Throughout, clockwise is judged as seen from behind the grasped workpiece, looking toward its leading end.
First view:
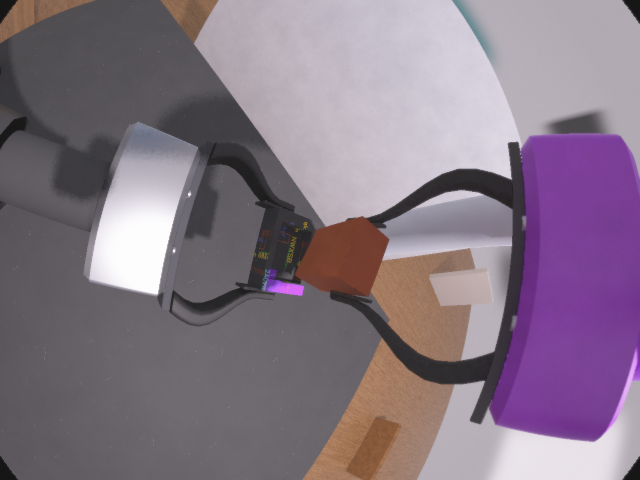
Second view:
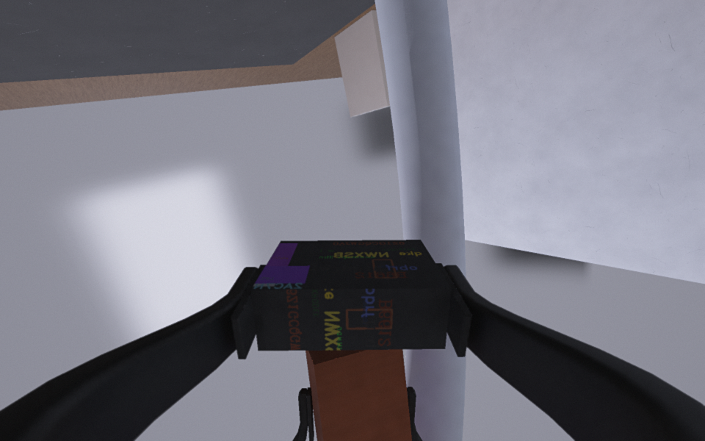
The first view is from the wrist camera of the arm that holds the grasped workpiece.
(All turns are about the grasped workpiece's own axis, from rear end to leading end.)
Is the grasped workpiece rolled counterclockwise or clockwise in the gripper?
Clockwise
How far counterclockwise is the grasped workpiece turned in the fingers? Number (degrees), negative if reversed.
-17.8
